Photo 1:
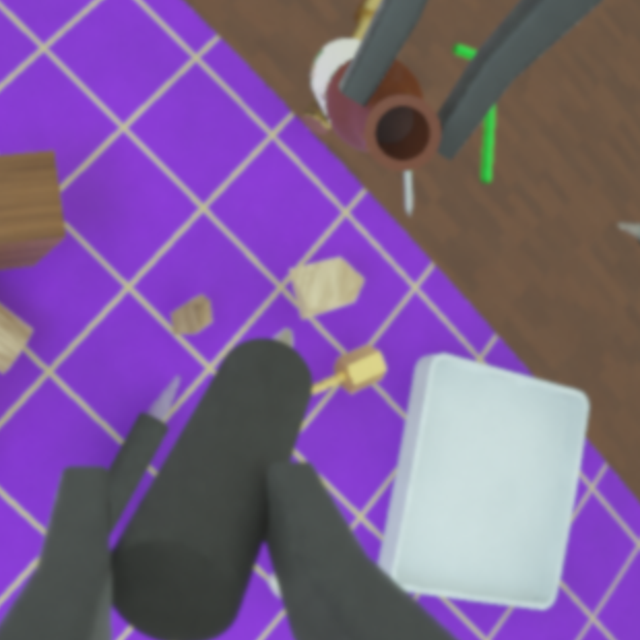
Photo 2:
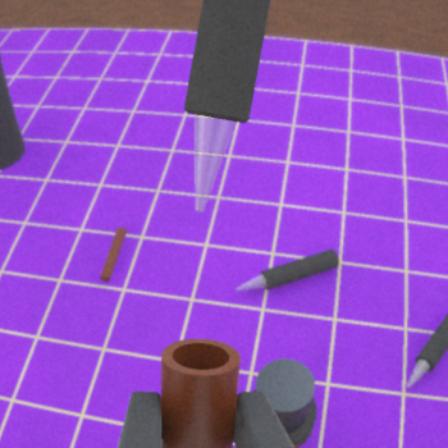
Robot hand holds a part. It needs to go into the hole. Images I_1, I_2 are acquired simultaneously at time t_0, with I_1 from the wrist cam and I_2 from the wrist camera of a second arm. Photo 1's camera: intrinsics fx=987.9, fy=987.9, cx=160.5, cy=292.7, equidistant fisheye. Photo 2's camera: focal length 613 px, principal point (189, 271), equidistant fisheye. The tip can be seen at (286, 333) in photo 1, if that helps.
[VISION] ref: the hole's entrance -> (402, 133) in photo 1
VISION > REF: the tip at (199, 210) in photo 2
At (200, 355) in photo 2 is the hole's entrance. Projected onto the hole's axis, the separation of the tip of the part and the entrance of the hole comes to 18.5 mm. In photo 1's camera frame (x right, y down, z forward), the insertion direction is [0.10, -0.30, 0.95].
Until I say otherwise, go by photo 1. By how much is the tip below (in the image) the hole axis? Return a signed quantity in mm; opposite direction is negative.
37.0
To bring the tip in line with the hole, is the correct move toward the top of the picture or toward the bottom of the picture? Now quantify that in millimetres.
37.0 mm up
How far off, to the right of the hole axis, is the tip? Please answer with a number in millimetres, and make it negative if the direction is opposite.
-22.8
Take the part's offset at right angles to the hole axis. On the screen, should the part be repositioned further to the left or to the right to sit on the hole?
It should be repositioned further to the right.
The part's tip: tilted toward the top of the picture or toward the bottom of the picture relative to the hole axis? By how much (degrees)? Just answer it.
0°
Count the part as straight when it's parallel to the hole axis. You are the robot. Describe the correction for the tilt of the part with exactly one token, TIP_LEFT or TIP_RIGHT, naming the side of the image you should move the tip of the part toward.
TIP_LEFT
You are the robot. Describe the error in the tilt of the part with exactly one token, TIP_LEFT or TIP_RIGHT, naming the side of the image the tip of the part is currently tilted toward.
TIP_RIGHT
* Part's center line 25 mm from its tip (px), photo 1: (265, 383)
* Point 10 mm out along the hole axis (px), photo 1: (409, 140)
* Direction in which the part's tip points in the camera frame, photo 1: [0.26, -0.30, 0.92]
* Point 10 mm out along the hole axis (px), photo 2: (203, 309)
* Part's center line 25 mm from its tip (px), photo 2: (216, 113)
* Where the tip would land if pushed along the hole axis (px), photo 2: (196, 278)
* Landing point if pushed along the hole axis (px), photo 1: (285, 303)
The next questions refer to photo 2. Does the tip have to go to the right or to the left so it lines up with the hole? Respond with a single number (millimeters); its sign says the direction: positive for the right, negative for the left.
1.9
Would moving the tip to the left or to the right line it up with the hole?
Right
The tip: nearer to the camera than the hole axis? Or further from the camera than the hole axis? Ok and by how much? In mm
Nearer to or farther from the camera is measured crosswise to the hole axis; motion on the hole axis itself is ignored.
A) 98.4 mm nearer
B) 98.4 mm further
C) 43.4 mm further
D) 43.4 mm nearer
C
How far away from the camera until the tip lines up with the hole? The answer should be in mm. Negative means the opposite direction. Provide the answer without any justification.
-43.4
